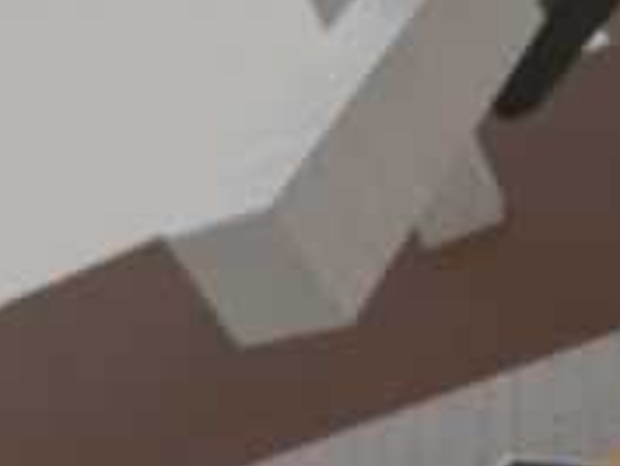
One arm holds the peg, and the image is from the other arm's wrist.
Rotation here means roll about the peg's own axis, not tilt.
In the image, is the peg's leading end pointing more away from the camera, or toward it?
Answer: Toward

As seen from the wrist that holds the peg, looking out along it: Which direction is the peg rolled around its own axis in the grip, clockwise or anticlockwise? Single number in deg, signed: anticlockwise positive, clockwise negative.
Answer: 8

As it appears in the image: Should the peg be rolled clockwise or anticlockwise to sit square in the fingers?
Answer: Anticlockwise
